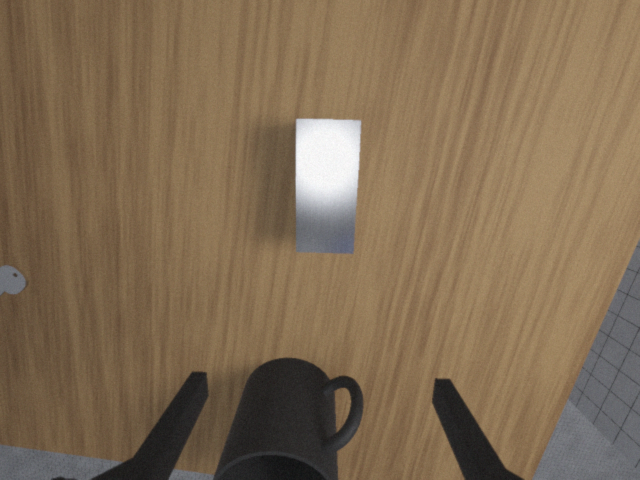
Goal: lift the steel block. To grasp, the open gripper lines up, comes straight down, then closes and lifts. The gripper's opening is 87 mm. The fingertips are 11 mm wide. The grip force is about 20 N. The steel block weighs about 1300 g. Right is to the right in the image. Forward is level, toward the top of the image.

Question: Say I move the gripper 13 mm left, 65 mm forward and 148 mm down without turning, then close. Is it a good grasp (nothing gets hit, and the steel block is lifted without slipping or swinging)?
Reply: Yes.

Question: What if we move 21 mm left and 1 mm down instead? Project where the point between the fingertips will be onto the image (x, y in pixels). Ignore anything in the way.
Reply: (267, 385)

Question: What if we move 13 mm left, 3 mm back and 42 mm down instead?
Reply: (295, 334)

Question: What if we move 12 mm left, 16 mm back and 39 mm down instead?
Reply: (298, 361)

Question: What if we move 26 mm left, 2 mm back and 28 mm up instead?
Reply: (232, 455)
